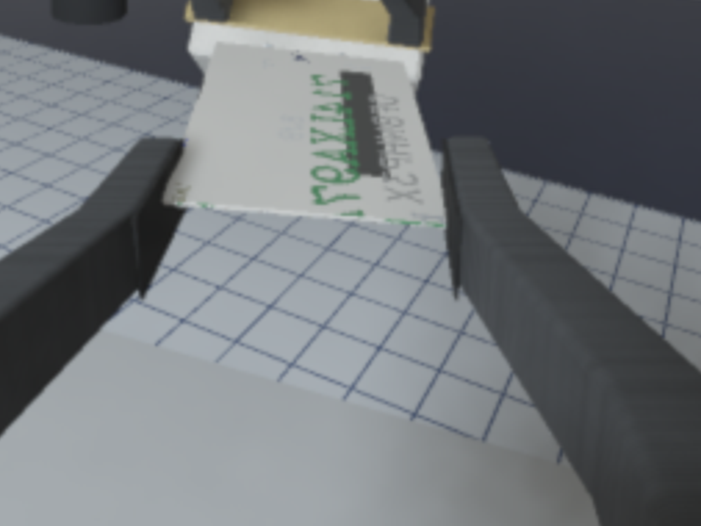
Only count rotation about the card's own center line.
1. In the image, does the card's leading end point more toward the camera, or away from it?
away

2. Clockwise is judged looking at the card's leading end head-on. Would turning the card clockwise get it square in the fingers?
yes
